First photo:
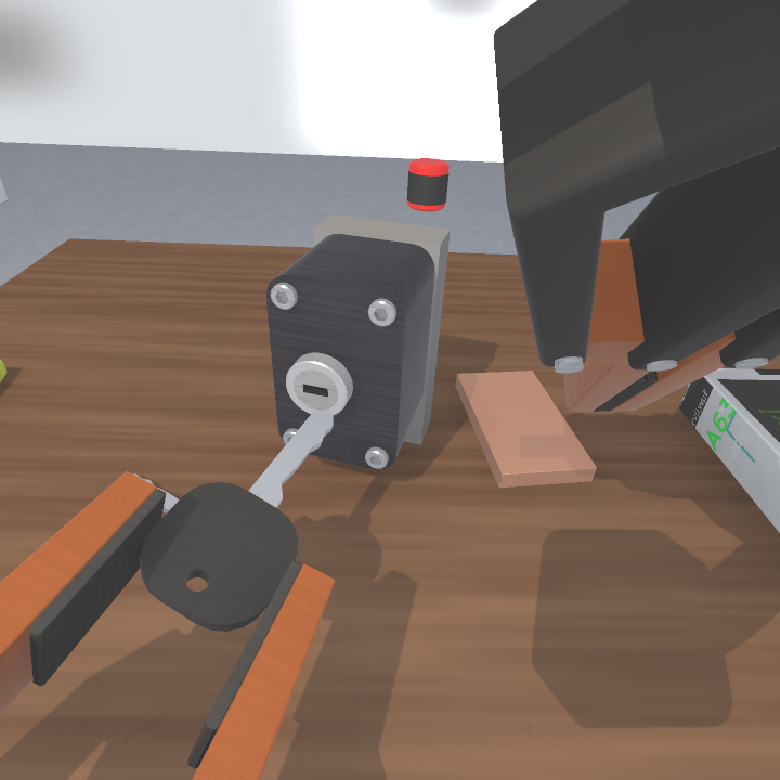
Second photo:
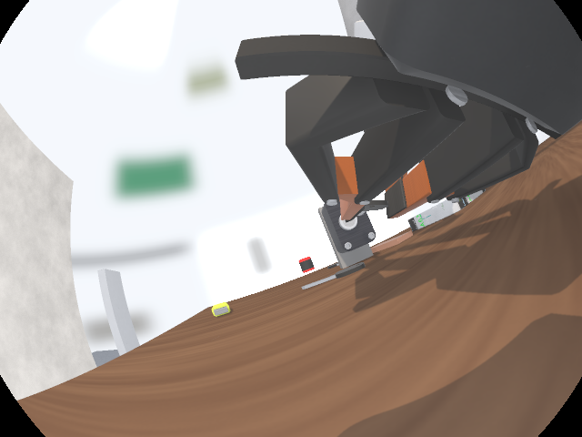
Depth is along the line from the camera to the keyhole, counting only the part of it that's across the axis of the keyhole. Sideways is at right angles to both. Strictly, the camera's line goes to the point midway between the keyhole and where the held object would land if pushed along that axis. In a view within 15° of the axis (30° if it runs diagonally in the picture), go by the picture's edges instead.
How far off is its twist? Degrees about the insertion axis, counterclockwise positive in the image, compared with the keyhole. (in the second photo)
-19.6
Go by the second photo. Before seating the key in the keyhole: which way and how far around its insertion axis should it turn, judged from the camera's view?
counterclockwise 19.6°
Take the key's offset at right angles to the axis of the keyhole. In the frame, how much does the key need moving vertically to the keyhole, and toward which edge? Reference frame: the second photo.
3.0 mm, toward the bottom edge
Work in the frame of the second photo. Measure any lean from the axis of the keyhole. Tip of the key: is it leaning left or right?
Right.
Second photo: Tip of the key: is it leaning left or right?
Right.
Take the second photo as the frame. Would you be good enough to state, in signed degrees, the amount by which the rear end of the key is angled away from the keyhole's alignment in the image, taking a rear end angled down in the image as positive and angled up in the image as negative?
+5.7°
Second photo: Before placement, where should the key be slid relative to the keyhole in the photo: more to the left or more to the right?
It should be slid more to the left.
